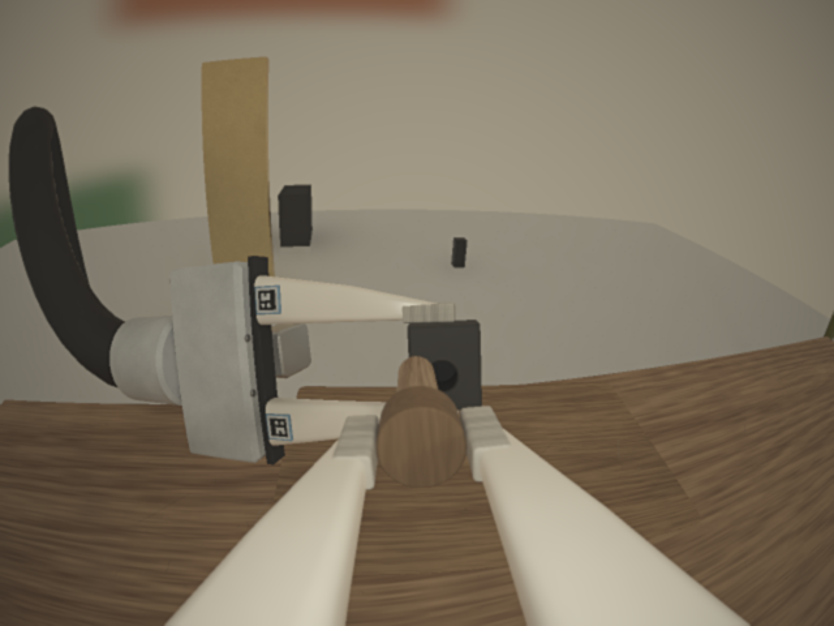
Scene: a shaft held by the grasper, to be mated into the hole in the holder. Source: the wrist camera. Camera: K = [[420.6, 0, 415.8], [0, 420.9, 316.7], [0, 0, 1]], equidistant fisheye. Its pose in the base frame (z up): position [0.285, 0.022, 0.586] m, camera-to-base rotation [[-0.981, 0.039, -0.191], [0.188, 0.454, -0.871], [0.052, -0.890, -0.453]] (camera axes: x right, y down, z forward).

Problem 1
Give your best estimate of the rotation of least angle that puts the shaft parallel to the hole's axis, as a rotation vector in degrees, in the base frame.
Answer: [4, 1, -4]
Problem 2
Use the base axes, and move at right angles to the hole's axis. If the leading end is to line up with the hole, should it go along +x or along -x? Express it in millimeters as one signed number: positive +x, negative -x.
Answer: -10.9
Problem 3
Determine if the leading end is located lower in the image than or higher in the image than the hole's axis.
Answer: Higher
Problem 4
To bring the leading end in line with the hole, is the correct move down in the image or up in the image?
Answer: Down
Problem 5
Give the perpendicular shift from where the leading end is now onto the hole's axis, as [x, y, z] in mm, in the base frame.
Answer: [-10.9, 5.8, -6.4]
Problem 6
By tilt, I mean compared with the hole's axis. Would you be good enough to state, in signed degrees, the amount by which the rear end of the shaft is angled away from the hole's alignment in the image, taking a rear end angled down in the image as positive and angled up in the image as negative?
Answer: +4°
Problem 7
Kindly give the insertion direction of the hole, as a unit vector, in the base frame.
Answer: [-0.25, -0.89, -0.38]
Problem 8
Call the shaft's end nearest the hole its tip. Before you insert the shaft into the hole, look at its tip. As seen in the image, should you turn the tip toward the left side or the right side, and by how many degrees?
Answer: The right side, 4 degrees
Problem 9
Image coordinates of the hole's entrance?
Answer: [441, 376]
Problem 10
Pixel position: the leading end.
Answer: [416, 373]
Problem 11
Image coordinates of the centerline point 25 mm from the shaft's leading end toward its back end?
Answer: [417, 391]
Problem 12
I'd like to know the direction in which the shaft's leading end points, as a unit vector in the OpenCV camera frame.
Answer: [-0.02, -0.15, 0.99]
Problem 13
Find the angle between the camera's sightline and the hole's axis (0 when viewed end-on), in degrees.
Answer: 12
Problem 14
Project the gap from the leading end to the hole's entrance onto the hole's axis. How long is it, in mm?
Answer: Hard to tell from nearly end-on: probably 15 to 37 mm. A look from the side would settle it.
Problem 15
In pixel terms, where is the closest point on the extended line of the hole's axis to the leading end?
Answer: [441, 391]
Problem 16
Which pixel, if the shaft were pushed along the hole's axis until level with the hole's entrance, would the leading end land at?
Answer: [419, 361]
